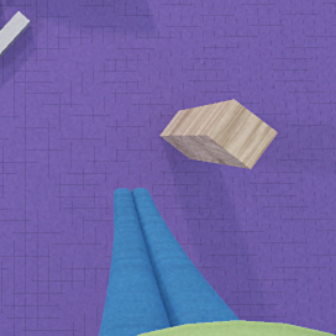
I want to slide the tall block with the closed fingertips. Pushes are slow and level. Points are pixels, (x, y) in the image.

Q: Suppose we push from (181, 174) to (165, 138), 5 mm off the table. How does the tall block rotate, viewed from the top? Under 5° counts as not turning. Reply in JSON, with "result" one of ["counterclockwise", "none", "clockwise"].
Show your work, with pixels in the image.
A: In the image, it goes mostly up.
The center of mass is at (207, 134). Projected to the push's height, it's at (185, 134).
The push's line passes left of the center of mass.
Pushing up, left of the center of mass, turns it clockwise.
Answer: {"result": "clockwise"}
